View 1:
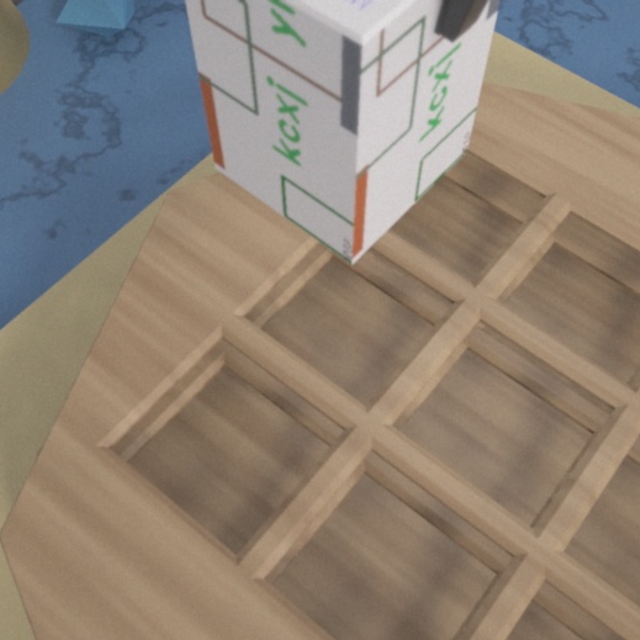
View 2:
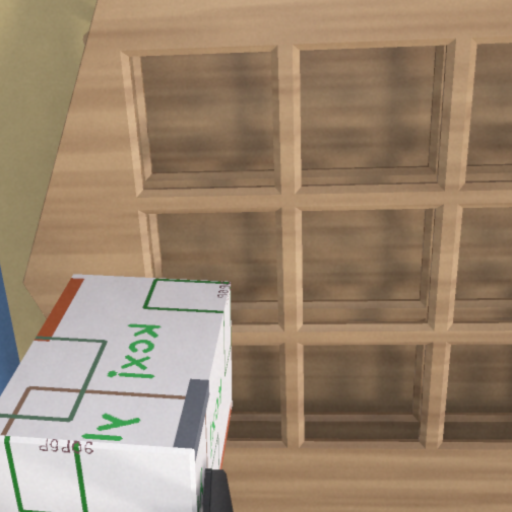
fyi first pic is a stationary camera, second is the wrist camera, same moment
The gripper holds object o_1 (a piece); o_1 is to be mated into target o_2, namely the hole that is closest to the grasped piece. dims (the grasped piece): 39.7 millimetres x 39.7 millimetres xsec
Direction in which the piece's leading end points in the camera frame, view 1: [0.04, 0.49, 0.87]
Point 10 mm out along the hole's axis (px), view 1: [354, 285]

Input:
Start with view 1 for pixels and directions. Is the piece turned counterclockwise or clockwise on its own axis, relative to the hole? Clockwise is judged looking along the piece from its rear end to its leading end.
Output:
Clockwise

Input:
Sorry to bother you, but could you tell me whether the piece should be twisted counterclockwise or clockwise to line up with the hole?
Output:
Counterclockwise
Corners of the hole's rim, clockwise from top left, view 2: [144, 215], [275, 213], [278, 326], [157, 327]
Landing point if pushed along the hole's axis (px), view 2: [180, 264]
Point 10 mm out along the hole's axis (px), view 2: [210, 287]

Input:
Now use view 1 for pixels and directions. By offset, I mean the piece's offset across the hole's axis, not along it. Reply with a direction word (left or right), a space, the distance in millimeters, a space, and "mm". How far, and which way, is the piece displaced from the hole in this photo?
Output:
left 7 mm

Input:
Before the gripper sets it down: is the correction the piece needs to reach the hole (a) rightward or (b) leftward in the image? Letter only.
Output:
a

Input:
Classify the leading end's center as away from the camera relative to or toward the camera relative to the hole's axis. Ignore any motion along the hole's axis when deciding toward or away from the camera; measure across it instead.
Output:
Away

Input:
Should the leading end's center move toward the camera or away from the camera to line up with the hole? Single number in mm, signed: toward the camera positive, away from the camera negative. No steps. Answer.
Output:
+8
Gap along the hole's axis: 45 mm
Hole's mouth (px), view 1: [350, 305]
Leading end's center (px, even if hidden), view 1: [340, 162]
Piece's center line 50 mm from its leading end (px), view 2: [106, 487]

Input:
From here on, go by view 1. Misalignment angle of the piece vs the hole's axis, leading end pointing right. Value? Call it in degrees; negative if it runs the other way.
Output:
+4

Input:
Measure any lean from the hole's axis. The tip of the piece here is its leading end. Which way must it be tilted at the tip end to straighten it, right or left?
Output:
left
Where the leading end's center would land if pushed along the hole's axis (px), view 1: [326, 277]
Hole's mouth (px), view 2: [213, 272]

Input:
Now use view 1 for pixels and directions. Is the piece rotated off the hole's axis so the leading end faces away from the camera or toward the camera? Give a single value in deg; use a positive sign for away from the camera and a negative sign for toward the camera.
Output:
+2

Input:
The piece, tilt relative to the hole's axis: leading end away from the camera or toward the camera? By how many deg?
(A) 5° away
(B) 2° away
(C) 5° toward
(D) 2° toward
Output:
B
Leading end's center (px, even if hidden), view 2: [156, 341]
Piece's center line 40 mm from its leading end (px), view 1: [344, 14]

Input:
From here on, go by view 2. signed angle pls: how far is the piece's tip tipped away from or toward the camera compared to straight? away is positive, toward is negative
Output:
-4°

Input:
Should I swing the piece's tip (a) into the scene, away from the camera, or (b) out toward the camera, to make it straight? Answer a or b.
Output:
a
